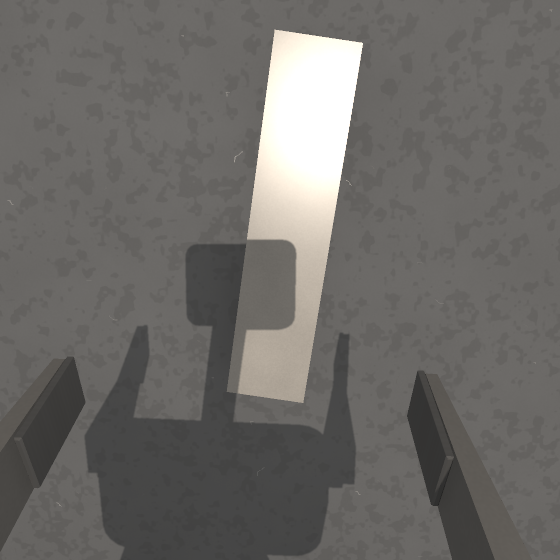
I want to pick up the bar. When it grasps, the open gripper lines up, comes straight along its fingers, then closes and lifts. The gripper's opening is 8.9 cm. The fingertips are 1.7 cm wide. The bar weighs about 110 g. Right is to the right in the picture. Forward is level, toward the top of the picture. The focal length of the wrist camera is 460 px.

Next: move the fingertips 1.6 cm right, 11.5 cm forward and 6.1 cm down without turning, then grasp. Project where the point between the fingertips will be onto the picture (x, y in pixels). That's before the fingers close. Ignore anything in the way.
(301, 10)

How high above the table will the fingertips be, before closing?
4.0 cm

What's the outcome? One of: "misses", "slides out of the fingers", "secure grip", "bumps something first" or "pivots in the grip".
misses

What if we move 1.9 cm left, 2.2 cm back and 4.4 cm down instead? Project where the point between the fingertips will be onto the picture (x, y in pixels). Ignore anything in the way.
(206, 393)

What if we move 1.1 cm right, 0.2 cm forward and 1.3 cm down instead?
(286, 364)

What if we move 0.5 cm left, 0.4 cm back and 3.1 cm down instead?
(240, 361)

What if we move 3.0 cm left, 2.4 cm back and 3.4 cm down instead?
(170, 411)
